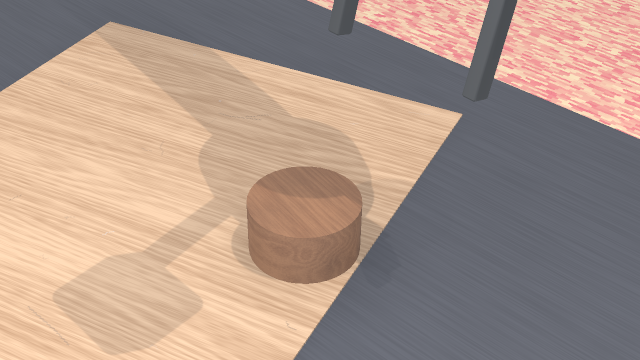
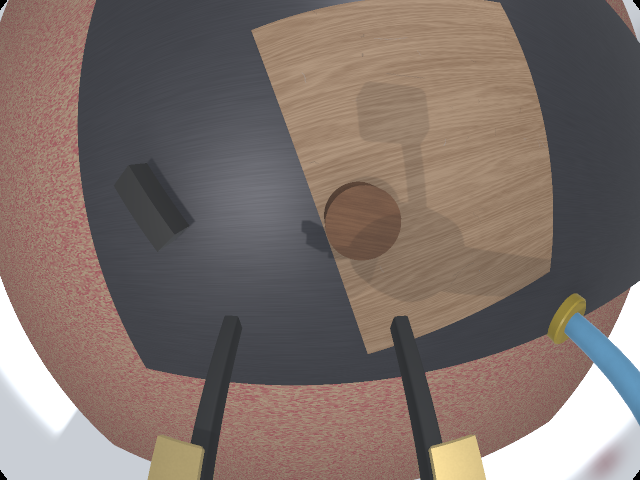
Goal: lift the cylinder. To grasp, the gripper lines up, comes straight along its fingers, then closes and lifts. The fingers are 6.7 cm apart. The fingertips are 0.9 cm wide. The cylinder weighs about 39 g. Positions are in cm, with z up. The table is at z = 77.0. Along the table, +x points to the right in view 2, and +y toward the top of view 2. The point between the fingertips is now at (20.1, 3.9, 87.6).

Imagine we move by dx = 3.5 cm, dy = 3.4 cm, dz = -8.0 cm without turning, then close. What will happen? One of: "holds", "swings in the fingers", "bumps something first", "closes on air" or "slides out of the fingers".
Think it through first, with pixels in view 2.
Open fingertips: (318, 208) and (411, 210)
Their height above the table: 2.6 cm
Way in: clear.
The fingers overlap it by 0.4 cm from their tips.
Width at the pads: 5.2 cm
Once gripped, the pads press on it about 15° from head-on.
Weight: about 39 g
Center of mass: (360, 219)
The pads can hold that.
Answer: holds
